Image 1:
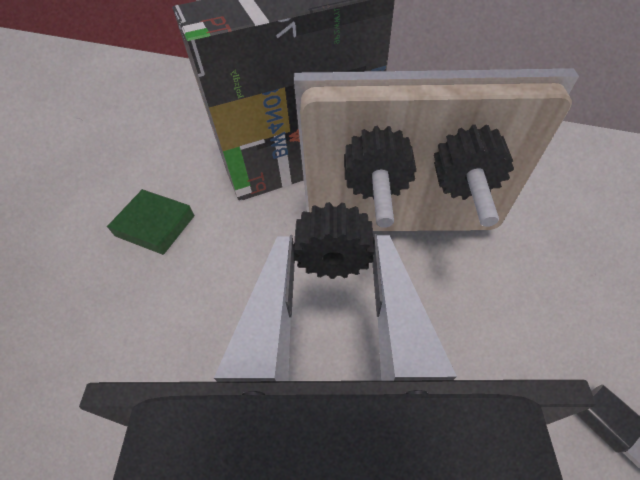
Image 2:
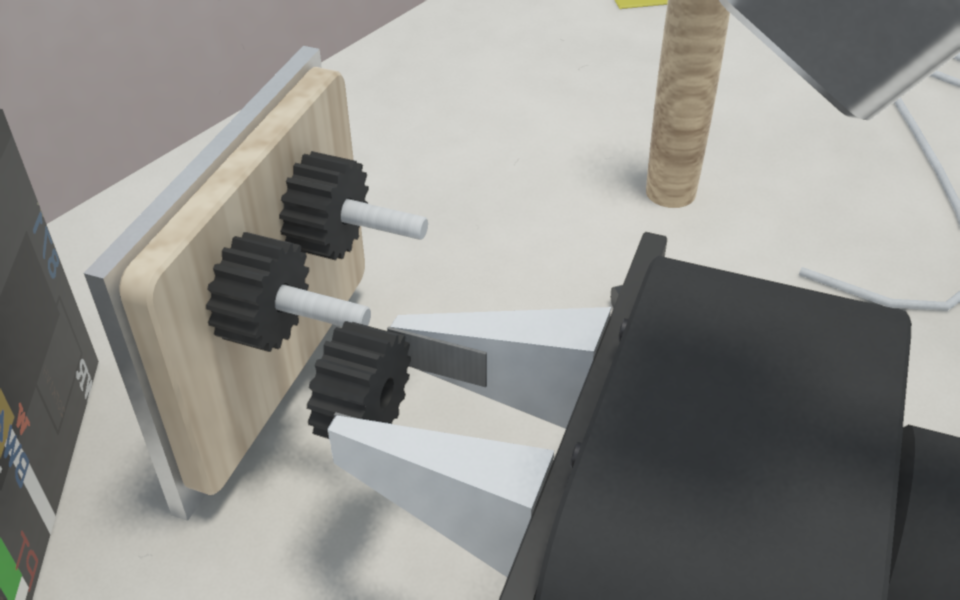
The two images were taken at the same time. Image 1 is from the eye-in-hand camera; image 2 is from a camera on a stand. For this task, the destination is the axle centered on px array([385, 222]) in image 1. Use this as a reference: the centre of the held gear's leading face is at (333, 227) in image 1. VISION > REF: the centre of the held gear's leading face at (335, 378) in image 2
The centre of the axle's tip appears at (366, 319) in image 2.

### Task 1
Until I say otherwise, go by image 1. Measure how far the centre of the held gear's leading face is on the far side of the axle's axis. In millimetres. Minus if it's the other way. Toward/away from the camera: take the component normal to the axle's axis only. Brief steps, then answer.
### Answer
Image 1: leading end at (333, 227), axle at (385, 222)
Image 2: leading end at (335, 378), axle at (366, 319)
Let g be the gap along the axis, d the offset away from image 1's camera, and s the offset to the right in image 1
s ≈ -17.3 mm
In image 1 it looks -0.3 mm out along the axis: 0.79 g + 0.61 d + 0.05 s = -0.3
In image 2 it looks 14.2 mm across the axis (down is positive): 0.6 d - 0.8 s = 14.2
Solving: g = 0.3 mm, d = 0.6 mm
So: 0.6

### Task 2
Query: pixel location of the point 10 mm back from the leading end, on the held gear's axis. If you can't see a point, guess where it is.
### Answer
(333, 252)

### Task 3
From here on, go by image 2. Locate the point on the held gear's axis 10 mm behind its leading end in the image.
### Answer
(376, 390)

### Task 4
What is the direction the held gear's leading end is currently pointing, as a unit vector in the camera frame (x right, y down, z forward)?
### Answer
[-0.94, -0.24, 0.26]

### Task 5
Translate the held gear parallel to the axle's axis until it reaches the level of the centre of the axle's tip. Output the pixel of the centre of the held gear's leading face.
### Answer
(334, 378)

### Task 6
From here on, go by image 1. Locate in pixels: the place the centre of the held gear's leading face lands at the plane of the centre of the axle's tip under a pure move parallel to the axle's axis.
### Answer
(333, 227)
